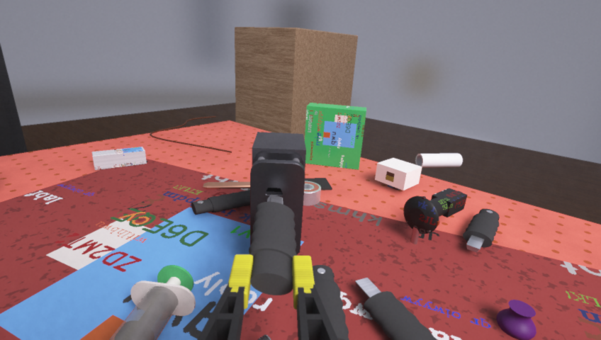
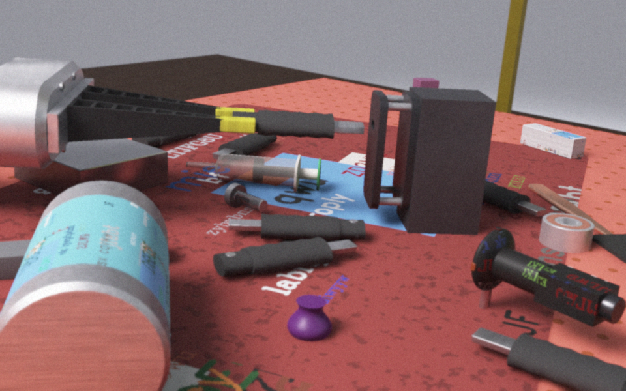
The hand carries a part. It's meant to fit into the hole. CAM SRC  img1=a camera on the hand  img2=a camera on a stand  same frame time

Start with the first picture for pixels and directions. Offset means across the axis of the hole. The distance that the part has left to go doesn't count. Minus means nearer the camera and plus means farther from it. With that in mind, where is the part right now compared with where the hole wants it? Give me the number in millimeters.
+1.9 mm
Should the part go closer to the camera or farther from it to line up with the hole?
Closer
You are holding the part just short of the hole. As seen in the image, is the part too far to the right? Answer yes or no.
Yes
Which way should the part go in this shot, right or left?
It should go left.
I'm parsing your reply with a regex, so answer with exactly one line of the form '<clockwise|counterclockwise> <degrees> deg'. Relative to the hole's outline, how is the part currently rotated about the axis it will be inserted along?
clockwise 15 deg
